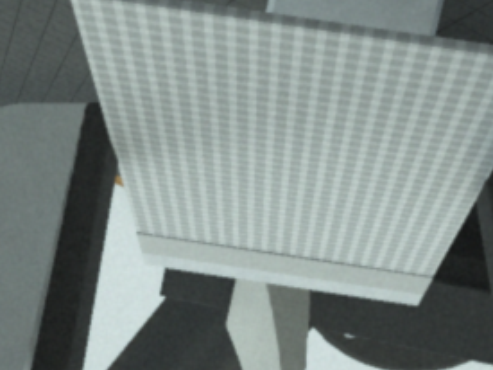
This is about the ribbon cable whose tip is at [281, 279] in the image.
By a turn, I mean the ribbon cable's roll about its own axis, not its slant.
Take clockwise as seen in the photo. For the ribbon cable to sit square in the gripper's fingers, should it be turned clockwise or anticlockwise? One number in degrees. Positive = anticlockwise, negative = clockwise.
+8
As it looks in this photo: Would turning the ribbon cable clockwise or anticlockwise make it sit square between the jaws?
anticlockwise
